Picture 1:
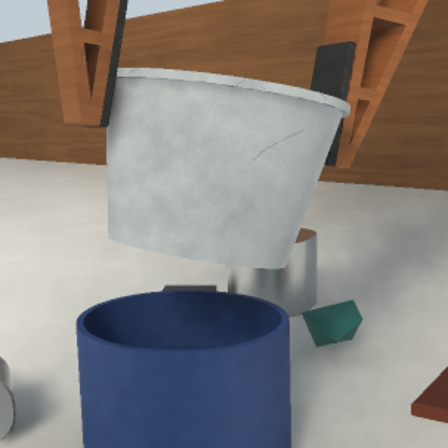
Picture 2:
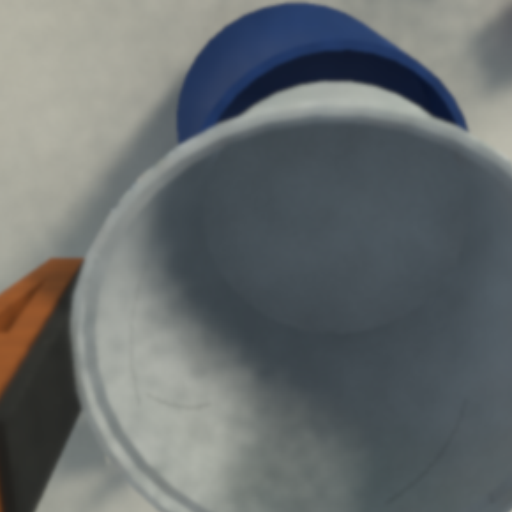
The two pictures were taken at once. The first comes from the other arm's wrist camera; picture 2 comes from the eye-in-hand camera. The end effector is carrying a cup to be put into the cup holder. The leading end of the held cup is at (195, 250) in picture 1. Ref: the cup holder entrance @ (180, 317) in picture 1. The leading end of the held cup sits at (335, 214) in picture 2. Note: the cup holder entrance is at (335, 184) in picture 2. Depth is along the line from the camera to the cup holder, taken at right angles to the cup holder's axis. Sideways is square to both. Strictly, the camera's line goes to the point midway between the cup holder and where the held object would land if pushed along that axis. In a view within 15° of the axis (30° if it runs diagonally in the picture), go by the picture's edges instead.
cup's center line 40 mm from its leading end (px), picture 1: (221, 95)
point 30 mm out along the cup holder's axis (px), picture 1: (176, 204)
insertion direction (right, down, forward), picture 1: [0.06, 0.99, 0.15]
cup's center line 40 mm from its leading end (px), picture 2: (335, 353)
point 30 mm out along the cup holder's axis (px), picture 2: (379, 254)
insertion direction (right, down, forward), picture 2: [-0.22, -0.27, 0.94]
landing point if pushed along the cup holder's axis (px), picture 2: (314, 177)
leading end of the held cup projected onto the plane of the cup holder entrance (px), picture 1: (197, 316)
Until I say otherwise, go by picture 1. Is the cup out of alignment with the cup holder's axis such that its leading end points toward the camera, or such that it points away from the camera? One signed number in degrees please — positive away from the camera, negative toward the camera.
-6
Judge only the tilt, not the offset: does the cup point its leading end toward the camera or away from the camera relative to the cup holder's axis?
toward
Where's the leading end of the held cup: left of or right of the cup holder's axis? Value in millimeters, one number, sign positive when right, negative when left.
4.5
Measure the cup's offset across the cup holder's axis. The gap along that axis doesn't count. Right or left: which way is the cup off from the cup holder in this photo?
It's off to the right.
